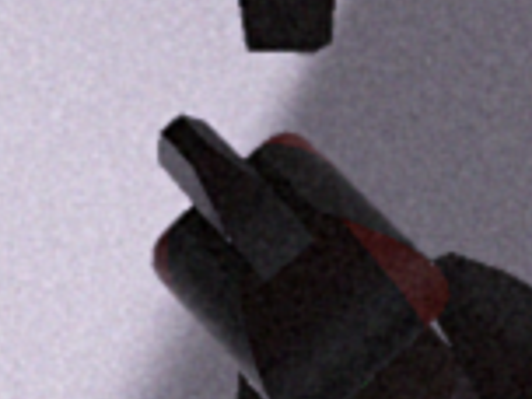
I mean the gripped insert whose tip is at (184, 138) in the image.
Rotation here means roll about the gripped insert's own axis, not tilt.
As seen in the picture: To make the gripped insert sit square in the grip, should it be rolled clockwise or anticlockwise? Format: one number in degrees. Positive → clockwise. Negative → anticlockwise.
18
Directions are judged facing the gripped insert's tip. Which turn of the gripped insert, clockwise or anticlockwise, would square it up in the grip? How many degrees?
18° clockwise
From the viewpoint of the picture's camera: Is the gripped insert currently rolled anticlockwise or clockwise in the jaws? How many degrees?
18° anticlockwise
